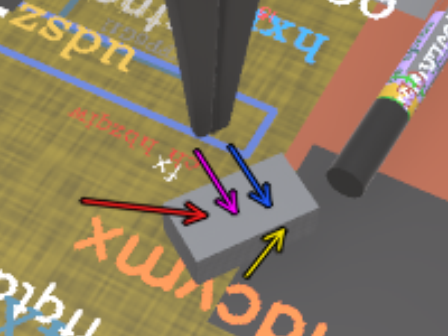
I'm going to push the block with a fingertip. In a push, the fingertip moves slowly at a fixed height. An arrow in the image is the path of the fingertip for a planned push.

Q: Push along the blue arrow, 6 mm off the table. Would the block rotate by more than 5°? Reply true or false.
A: true
